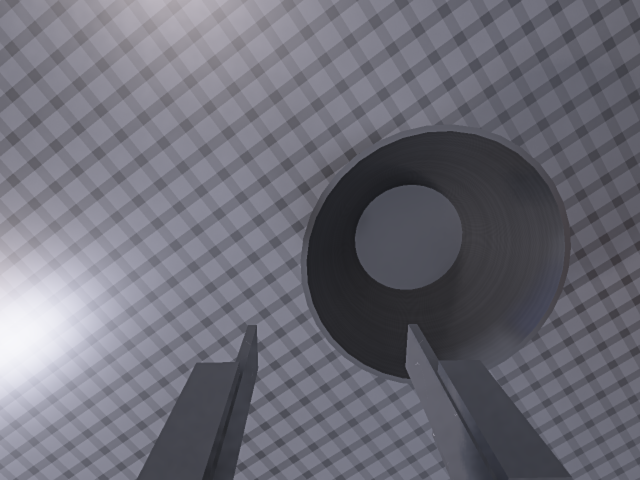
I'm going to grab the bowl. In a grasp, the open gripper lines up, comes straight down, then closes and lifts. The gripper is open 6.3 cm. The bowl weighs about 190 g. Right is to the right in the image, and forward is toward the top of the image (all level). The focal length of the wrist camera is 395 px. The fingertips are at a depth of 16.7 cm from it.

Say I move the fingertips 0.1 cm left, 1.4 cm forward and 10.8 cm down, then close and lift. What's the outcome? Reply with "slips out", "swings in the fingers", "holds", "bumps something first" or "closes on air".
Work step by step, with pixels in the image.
Open fingertips: [275, 247] and [368, 247]
Their height above the table: 3.1 cm
Way in: clear.
The fingers overlap it by 3.8 cm from their tips.
Width at the pads: 2.3 cm
Once gripped, the pads press on it about 15° from head-on.
Weight: about 190 g
Center of mass: [418, 248], 6.8 cm horizontally from the middle of where it's gripped
That's more twist than the pads can resist.
Answer: swings in the fingers
